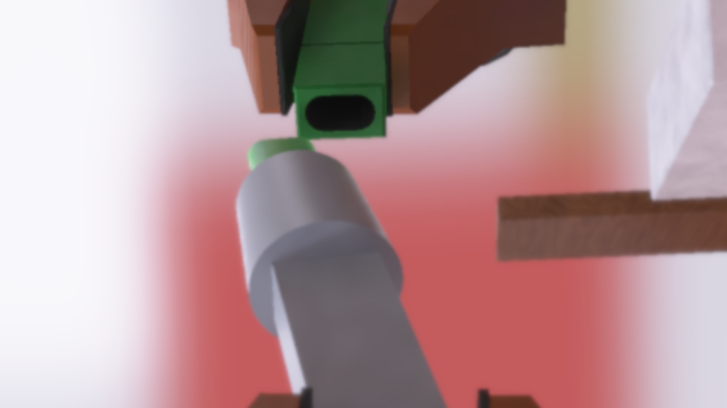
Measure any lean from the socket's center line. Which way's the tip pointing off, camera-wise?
Away from the camera.

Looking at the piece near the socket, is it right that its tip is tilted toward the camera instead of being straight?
No

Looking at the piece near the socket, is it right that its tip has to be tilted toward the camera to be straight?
Yes

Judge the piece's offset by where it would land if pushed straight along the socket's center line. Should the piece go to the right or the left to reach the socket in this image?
The right

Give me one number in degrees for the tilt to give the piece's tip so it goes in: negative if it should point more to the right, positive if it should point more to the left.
-11.7°

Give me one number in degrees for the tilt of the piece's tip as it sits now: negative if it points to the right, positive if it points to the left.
+11.7°

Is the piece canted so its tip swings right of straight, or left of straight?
Left

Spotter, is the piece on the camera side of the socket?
No
